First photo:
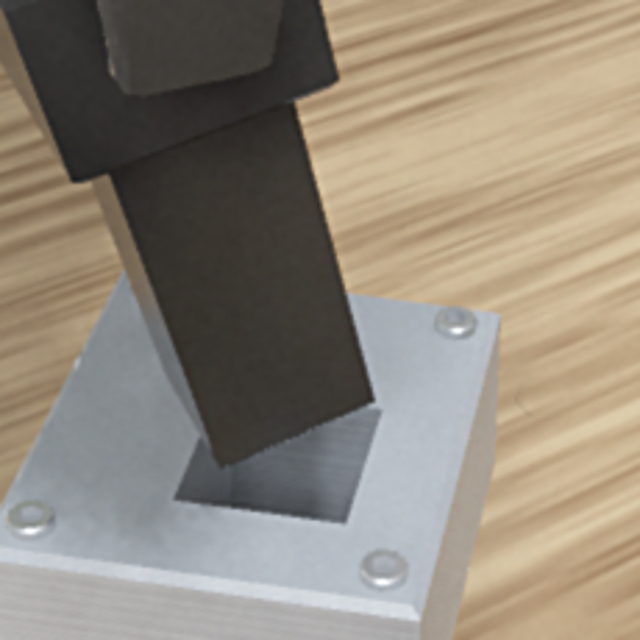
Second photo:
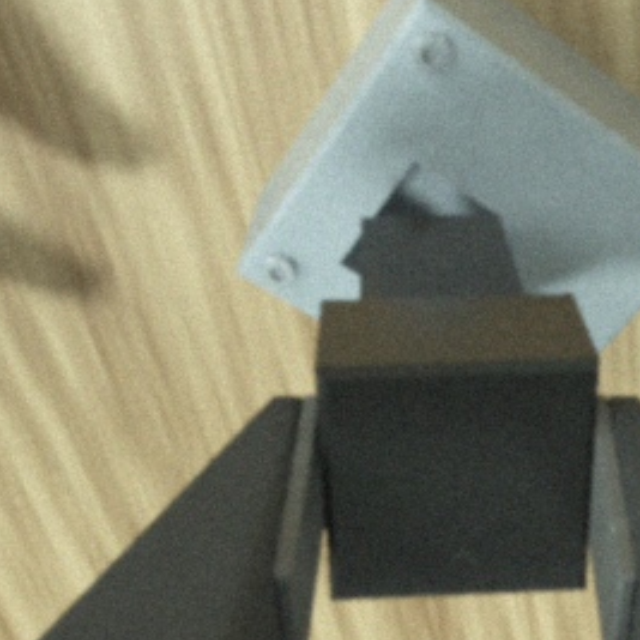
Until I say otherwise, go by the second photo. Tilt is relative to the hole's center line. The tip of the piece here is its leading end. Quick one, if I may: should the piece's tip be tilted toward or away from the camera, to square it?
Toward
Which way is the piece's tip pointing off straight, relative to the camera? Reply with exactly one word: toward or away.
away
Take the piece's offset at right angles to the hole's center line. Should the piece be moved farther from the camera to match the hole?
Yes
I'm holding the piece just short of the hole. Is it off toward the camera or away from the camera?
It's off toward the camera.
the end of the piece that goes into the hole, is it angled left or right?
left
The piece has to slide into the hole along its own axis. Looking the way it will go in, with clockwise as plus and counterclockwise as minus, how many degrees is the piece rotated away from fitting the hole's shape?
-35°
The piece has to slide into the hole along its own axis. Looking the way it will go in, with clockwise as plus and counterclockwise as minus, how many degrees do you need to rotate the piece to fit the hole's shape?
+35°
